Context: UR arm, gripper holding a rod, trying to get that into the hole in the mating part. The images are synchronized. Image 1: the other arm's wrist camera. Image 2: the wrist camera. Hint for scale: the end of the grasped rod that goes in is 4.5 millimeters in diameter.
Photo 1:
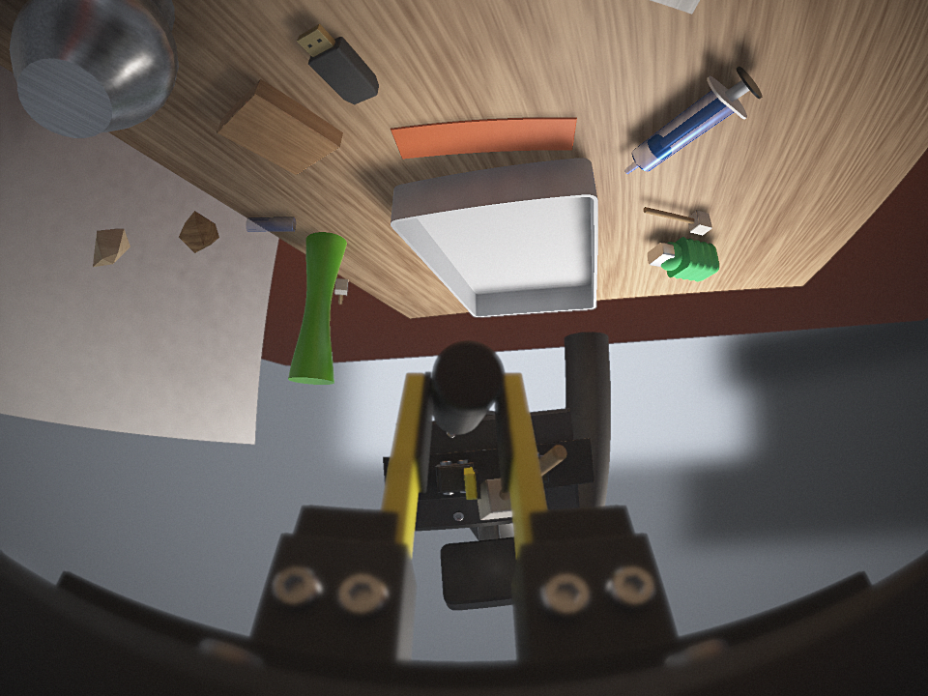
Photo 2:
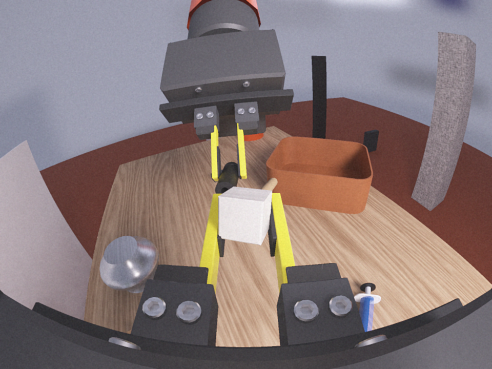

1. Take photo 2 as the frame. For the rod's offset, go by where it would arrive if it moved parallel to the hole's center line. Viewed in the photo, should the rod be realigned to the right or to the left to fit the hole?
Left

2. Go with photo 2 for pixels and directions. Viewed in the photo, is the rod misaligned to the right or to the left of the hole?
Right

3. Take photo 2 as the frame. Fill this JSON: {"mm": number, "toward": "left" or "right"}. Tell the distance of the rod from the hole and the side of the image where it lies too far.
{"mm": 26.4, "toward": "right"}

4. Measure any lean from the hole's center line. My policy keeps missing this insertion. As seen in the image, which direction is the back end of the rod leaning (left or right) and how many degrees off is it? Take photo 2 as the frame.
Left, 13.7 degrees

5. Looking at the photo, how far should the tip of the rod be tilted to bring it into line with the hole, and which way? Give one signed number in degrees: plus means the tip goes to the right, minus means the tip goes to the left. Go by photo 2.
-13.7°

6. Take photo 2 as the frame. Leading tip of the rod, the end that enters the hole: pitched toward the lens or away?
Away

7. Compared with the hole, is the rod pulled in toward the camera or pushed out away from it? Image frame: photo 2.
Pulled in
